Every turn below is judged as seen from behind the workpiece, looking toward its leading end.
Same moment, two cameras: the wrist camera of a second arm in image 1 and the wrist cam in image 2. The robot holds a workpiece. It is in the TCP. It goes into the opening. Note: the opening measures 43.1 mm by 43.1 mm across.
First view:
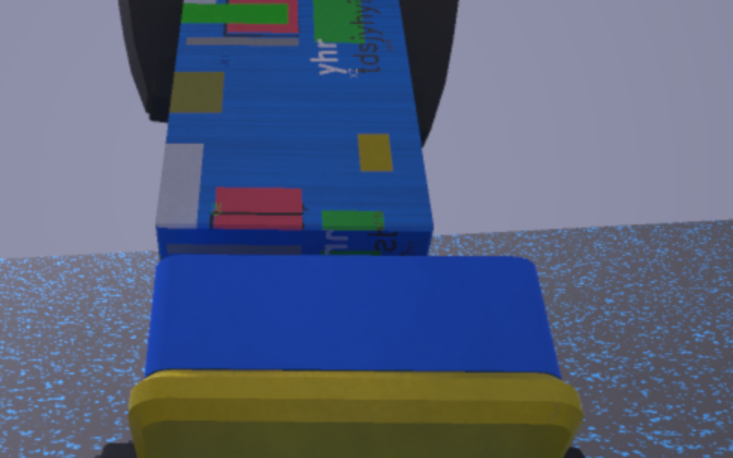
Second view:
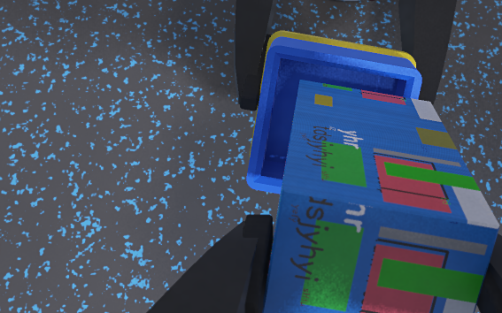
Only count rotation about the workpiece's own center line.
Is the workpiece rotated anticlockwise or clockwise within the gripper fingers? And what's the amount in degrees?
Clockwise, 10°
